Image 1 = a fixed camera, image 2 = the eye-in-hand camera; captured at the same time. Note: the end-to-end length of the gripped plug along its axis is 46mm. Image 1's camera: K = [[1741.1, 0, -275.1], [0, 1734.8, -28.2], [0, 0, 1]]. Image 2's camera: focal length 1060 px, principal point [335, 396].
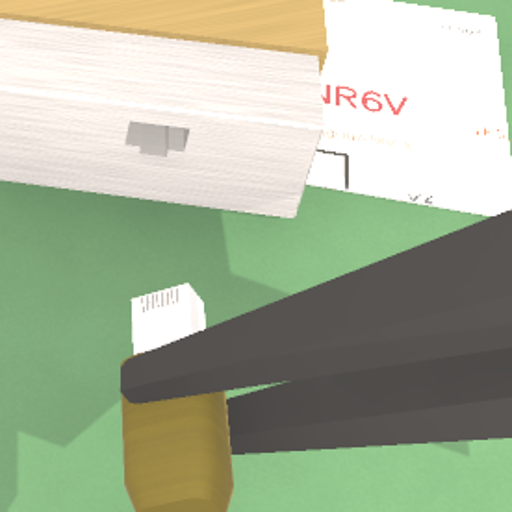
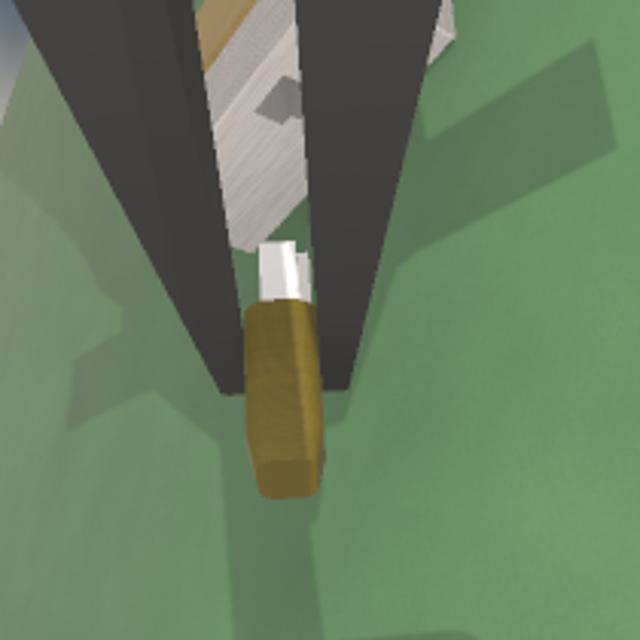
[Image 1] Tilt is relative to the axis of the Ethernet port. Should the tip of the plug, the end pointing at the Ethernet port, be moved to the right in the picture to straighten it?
Yes
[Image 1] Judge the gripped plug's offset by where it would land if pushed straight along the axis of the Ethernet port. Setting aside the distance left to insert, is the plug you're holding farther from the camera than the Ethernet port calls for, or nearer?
Nearer
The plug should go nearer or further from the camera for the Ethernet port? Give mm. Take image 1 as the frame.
Further, 1.8 mm.
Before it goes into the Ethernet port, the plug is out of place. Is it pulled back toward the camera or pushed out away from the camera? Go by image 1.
Pulled back
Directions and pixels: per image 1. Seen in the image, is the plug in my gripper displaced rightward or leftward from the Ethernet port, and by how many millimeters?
Rightward, 2.0 mm
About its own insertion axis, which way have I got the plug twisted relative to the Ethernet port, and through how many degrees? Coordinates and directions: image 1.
Counterclockwise, through 34.6 degrees.
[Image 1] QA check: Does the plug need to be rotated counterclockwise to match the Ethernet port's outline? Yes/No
No
